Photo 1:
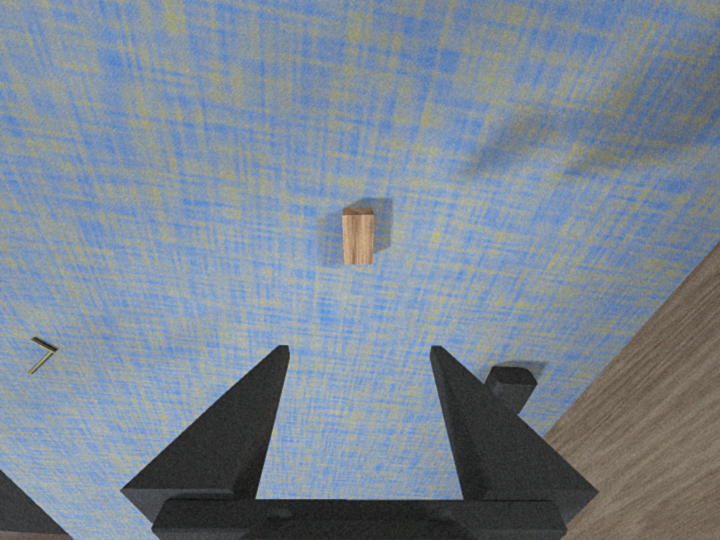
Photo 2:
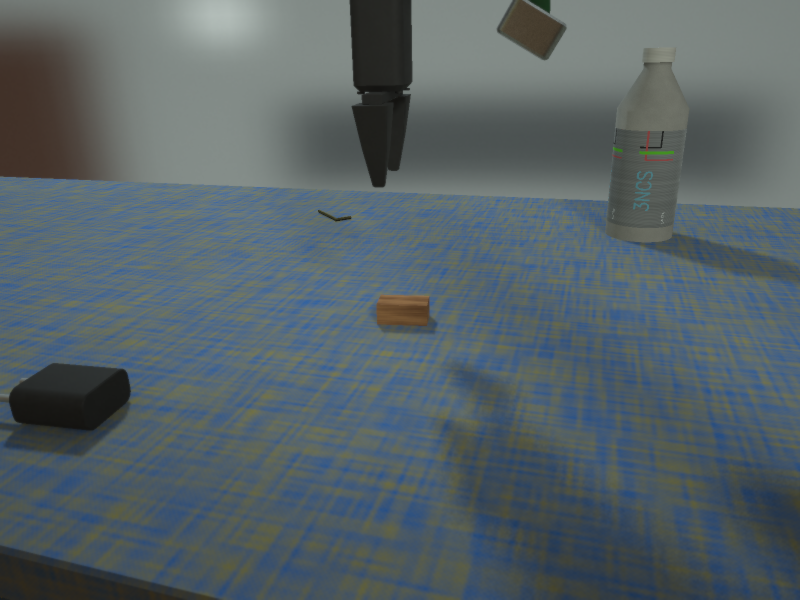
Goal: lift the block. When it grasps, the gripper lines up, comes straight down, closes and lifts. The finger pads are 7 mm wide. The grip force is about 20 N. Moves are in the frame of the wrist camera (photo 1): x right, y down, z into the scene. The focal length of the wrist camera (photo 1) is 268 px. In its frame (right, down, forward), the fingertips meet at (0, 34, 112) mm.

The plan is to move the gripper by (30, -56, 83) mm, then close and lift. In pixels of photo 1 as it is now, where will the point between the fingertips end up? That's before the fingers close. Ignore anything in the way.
(401, 239)

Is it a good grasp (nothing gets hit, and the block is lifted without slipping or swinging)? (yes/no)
no

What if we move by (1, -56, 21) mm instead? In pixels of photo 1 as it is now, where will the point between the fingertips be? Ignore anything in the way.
(362, 225)

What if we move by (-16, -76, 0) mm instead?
(321, 167)
